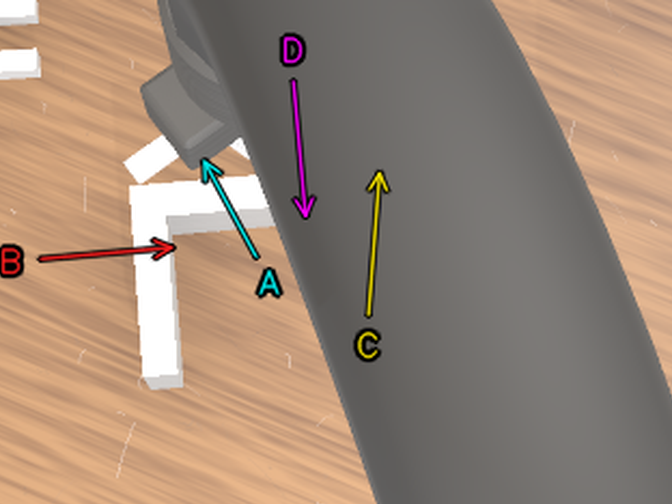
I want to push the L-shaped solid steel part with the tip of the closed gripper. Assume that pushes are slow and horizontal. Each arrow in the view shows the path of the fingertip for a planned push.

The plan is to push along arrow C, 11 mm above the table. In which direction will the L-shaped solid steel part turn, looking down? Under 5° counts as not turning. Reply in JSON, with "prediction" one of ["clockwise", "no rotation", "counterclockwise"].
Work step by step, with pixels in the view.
The push goes from (368, 315) to (379, 173).
In the view, it goes mostly up.
The center of mass is at (221, 240).
The push's line passes right of the center of mass.
Pushing up, right of the center of mass, turns it counterclockwise.
Answer: {"prediction": "counterclockwise"}
